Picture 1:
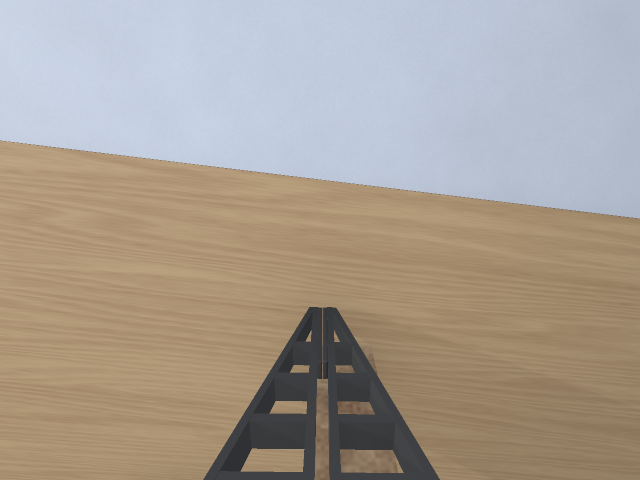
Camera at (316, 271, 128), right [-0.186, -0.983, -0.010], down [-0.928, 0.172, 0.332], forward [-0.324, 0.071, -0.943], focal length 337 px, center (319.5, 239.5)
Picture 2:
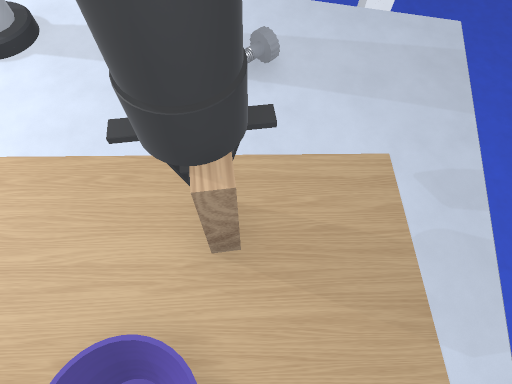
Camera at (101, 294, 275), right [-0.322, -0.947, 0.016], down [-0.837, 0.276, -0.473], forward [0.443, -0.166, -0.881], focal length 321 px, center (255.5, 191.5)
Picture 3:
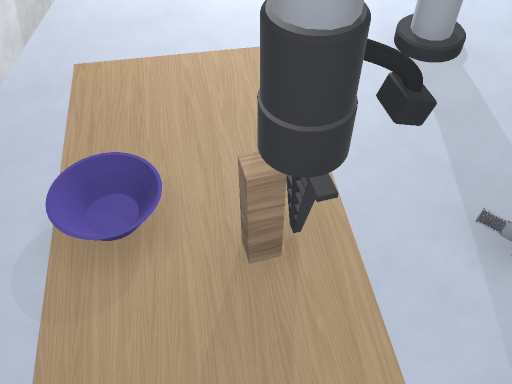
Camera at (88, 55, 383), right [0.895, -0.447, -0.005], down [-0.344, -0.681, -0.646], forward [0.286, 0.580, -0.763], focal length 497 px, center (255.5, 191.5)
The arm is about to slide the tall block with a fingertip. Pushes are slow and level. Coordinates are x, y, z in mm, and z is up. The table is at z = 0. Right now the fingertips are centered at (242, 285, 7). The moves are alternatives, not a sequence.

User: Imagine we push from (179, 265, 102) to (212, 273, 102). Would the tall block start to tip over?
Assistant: Yes

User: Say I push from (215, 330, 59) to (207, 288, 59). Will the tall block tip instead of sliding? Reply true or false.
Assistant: true

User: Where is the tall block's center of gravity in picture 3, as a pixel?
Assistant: (261, 210)
